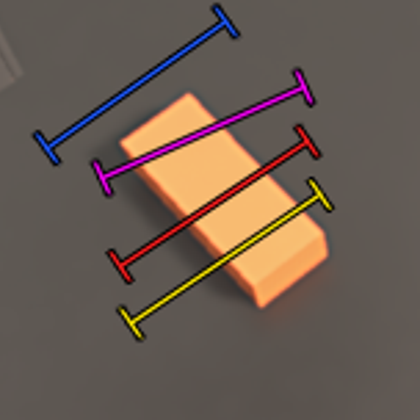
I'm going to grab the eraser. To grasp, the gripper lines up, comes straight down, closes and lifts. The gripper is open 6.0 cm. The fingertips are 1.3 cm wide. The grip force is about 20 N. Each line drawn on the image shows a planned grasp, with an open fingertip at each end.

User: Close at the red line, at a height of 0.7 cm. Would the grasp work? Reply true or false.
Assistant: true
